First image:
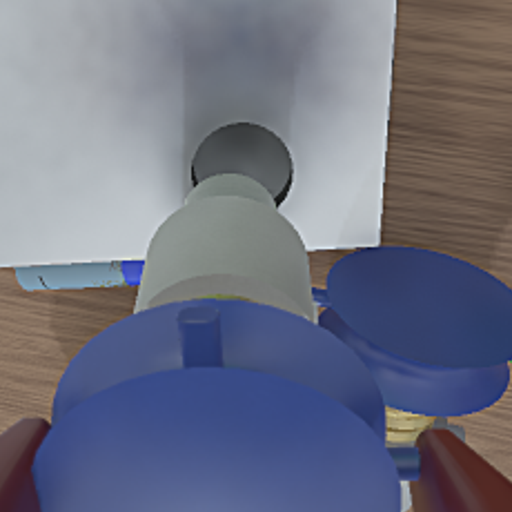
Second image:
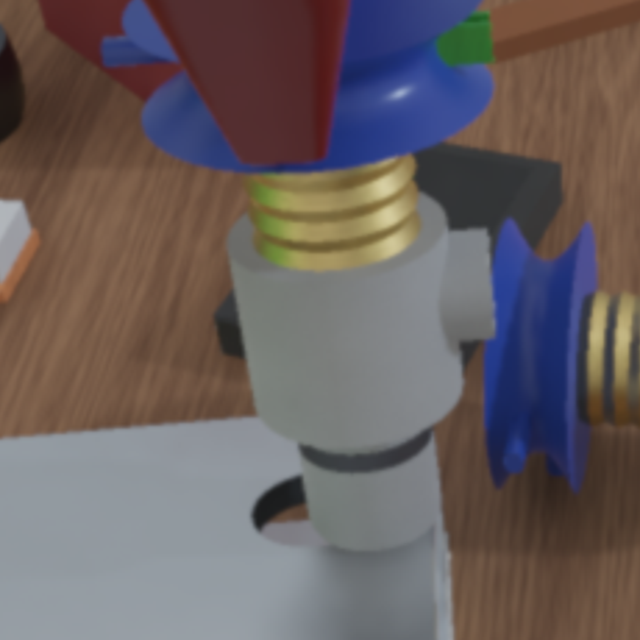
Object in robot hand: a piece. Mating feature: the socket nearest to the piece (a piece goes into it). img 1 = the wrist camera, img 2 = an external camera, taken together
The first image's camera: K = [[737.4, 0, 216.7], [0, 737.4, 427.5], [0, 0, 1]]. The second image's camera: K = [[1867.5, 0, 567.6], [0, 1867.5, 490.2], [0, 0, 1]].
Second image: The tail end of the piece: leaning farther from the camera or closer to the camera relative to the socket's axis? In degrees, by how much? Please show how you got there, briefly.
If it were straight, the piece would be seen about 55° from end-on
It's seen about 55° from end-on
Its tail end leans 55 - 55 = 0°
=> 0 deg

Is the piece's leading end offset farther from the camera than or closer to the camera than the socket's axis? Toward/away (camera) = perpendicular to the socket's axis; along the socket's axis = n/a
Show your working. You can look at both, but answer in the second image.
The second image: leading end at (376, 513), socket at (316, 507)
The first image: leading end at (229, 218), socket at (242, 174)
Let g be the gap along the axis, d the offset away from the second image's camera, and s the offset to the right in the second image
s ≈ 10.6 mm
In the second image it looks -2.8 mm out along the axis: 0.82 g + 0.57 d - 0.01 s = -2.8
In the first image it looks -2.8 mm across the axis (right is positive): 0.98 d + 0.19 s = -2.8
Solving: g = 0.1 mm, d = -4.9 mm
=> closer

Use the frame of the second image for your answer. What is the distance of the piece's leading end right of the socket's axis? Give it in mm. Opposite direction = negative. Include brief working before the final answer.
Leading end at (376, 513), socket at (316, 507)
Gap along the axis ≈ 0.1 mm
Pushed straight in, it lands at (376, 514)
Its miss has a component of 57.9 px right
Scale that way ≈ 5.48 px/mm
Offset = 57.9 / 5.48 = 10.6 mm
=> +10.6
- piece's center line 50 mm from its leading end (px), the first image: (223, 334)
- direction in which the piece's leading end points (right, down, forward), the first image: [0.04, -0.67, 0.74]
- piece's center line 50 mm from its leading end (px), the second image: (342, 272)
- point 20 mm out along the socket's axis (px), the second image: (302, 416)
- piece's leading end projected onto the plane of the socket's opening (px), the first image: (229, 218)

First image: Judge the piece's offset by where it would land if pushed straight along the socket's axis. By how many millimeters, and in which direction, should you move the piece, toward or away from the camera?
11.3 mm toward the camera

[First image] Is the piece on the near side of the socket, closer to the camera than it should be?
No

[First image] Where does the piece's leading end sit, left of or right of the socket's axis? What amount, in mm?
left, 2.6 mm

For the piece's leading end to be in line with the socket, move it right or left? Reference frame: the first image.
right
